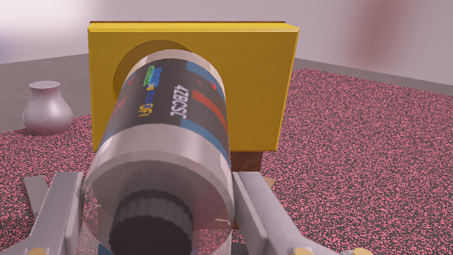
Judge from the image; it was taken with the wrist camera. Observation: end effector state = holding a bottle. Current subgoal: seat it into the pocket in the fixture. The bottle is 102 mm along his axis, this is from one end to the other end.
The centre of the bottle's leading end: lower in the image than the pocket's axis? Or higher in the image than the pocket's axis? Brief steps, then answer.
Leading end at (172, 98), pocket at (158, 88)
Gap along the axis ≈ 40.5 mm
Pushed straight in, it lands at (165, 79)
Its miss has a component of 8.9 px toward the top of the picture
Scale that way ≈ 1.64 px/mm
Offset = 8.9 / 1.64 = 5.4 mm
Answer: higher
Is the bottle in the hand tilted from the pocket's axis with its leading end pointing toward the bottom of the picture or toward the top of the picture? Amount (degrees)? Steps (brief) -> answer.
Leading end at (172, 98)
50 mm back along its center line: (164, 152)
If it were straight, that would be at (185, 133)
The difference has a component of 19.9 px toward the bottom of the picture
At about 2.29 px/mm, that's 19.9 / 2.29 = 8.7 mm
Its rear end leans asin(8.7 / 50) = 10° that way, so its leading end points toward the top of the picture
Answer: up, 10°
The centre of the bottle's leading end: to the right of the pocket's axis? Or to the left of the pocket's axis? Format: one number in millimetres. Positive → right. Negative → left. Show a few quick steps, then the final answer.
Leading end at (172, 98), pocket at (158, 88)
Gap along the axis ≈ 40.5 mm
Pushed straight in, it lands at (165, 79)
Its miss has a component of 6.9 px right
Scale that way ≈ 1.64 px/mm
Offset = 6.9 / 1.64 = 4.2 mm
Answer: 4.2
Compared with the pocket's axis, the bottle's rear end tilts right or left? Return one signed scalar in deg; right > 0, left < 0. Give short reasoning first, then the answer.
Leading end at (172, 98)
50 mm back along its center line: (164, 152)
If it were straight, that would be at (185, 133)
The difference has a component of 19.8 px left
At about 2.46 px/mm, that's 19.8 / 2.46 = 8.0 mm
Its rear end leans asin(8.0 / 50) = 9° that way, so its leading end points right
Answer: -9
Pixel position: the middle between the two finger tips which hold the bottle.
(156, 185)
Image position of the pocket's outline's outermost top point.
(160, 39)
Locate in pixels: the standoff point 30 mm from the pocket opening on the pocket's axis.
(162, 102)
